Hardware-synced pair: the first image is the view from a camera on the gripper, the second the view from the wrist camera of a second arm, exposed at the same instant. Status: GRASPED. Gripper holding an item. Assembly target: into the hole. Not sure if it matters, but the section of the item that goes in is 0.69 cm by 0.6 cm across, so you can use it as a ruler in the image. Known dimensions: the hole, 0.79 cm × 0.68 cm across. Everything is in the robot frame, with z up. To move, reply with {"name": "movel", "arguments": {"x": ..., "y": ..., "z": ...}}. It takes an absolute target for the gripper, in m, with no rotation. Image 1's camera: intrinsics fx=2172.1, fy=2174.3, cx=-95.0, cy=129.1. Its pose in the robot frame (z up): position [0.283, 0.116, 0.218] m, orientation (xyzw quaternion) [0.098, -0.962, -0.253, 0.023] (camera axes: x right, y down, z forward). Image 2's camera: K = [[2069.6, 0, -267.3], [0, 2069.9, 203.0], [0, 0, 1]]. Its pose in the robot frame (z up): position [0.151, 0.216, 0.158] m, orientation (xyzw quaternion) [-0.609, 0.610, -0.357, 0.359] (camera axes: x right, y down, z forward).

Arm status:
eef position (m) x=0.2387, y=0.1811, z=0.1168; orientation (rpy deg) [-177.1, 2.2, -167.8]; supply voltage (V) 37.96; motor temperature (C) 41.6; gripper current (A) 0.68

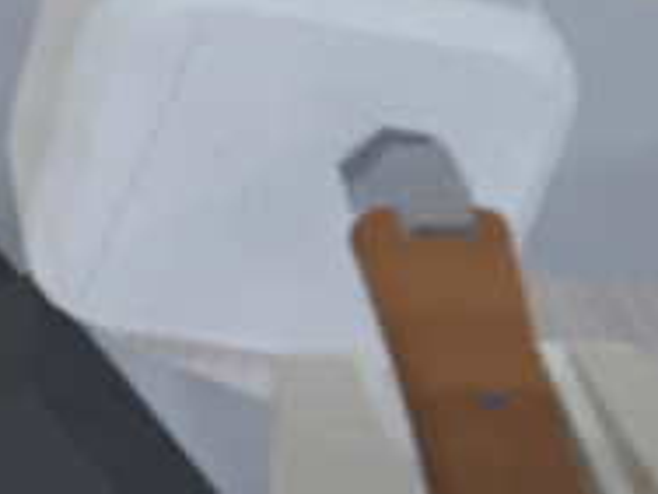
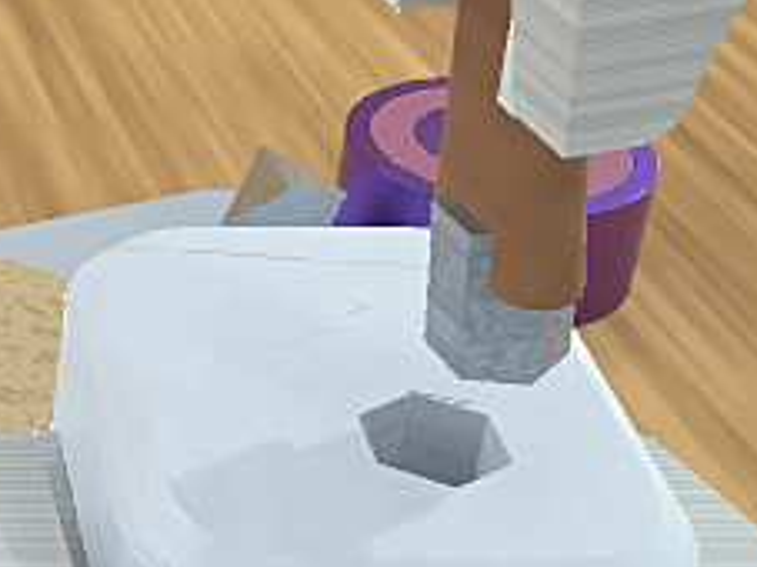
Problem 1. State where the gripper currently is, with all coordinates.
x=0.2387, y=0.1811, z=0.1168
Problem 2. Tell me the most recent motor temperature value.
41.6 C
